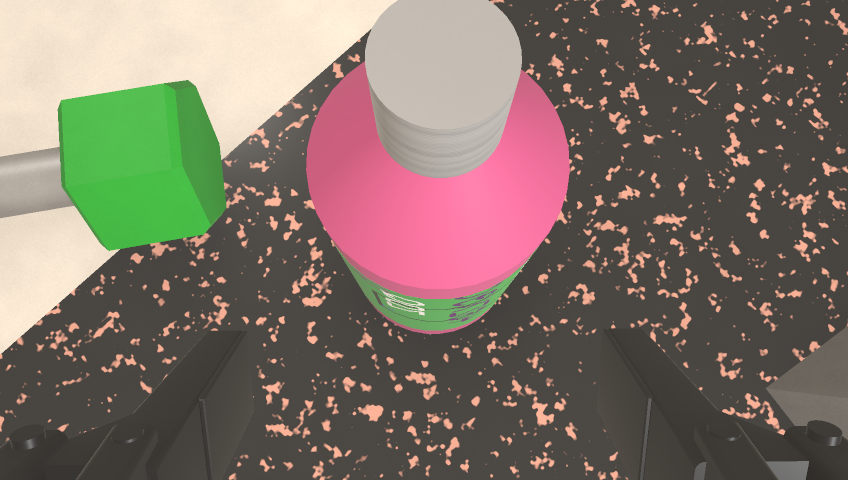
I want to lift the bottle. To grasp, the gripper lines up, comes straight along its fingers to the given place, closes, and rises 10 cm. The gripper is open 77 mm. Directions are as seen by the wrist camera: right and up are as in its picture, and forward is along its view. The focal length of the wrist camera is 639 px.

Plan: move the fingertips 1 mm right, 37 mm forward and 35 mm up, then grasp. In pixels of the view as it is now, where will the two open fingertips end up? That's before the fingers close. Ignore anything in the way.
[290, 219] and [567, 217]

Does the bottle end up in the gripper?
Yes.

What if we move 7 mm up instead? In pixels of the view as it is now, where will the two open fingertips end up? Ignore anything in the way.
[251, 337] and [599, 335]
